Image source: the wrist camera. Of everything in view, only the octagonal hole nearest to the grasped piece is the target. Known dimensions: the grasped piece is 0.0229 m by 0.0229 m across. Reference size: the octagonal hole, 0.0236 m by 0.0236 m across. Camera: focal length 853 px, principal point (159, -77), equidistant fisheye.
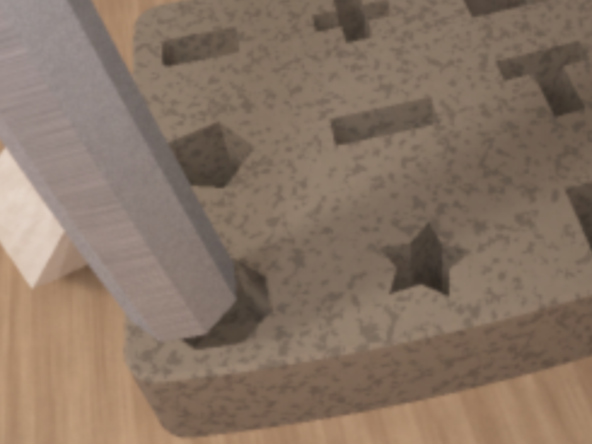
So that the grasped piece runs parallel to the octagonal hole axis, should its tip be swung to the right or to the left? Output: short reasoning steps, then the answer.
Tip at (185, 296)
50 mm back along its center line: (87, 142)
If it were straight, that would be at (121, 138)
The difference has a component of 34.7 px to the left
At about 5.76 px/mm, that's 34.7 / 5.76 = 6.0 mm
Its back end leans asin(6.0 / 50) = 7° that way, so its tip points to the right
Answer: left

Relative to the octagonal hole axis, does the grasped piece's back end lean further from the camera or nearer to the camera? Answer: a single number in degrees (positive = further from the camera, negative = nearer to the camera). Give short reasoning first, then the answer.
If it were straight, the grasped piece would be seen about 36° from end-on
It's seen about 39° from end-on
Its back end leans 39 - 36 = 3° further from the camera, so its tip points nearer to the camera
Answer: 3

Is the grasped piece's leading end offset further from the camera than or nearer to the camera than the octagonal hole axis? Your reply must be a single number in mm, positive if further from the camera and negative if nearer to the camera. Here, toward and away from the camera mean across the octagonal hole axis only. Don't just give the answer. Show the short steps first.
Tip at (185, 296), octagonal hole at (215, 300)
Gap along the axis ≈ 11.6 mm
Pushed straight in, it lands at (196, 324)
Its miss has a component of 15.1 px nearer to the camera
Scale that way ≈ 3.59 px/mm
Offset = 15.1 / 3.59 = 4.2 mm
Answer: -4.2

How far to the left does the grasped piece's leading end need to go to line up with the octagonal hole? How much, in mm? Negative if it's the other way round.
-5.9

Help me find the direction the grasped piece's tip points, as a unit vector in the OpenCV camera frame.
[0.36, 0.81, 0.46]

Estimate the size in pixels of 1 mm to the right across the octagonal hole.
4.5

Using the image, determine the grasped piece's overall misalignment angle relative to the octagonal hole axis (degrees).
7°
